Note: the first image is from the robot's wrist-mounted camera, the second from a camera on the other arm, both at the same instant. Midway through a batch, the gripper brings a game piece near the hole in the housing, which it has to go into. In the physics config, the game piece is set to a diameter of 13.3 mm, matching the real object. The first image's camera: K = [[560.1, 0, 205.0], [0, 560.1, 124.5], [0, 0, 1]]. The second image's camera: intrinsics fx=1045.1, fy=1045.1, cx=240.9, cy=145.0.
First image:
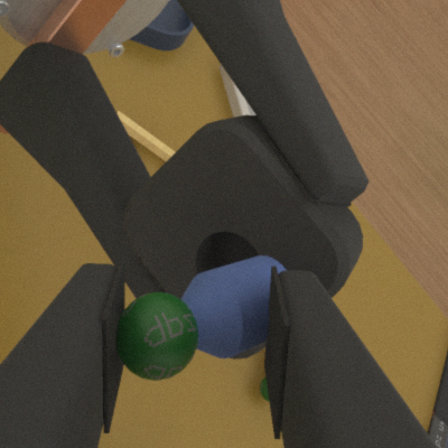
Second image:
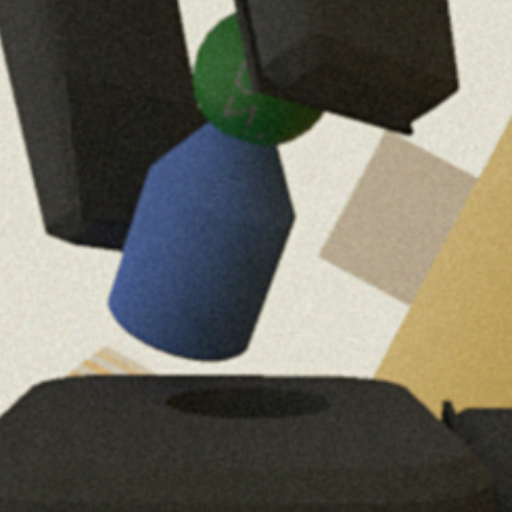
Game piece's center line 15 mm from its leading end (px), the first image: (203, 318)
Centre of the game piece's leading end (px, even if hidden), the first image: (270, 293)
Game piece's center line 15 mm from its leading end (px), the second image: (230, 172)
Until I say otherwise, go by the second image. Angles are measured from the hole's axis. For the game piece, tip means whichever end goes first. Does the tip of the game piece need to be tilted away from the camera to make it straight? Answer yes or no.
no
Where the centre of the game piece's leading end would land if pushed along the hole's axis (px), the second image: (176, 384)
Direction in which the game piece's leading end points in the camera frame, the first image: [0.76, -0.06, 0.64]
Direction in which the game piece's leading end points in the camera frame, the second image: [-0.32, 0.92, 0.24]
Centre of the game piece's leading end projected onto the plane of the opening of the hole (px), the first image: (279, 283)
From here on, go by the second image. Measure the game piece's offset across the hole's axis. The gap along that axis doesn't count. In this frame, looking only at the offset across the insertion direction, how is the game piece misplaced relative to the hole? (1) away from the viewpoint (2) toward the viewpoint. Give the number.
1
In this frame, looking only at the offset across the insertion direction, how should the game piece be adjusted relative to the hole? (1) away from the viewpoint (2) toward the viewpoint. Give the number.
2
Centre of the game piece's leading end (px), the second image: (177, 325)
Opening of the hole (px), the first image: (228, 267)
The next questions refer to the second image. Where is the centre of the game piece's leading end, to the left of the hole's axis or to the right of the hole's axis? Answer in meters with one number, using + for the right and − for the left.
-0.0061
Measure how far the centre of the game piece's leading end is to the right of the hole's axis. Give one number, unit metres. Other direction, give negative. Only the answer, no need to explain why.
-0.0061
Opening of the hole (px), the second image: (248, 401)
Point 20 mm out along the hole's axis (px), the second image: (250, 156)
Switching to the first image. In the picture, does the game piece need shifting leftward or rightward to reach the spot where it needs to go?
It needs shifting leftward.
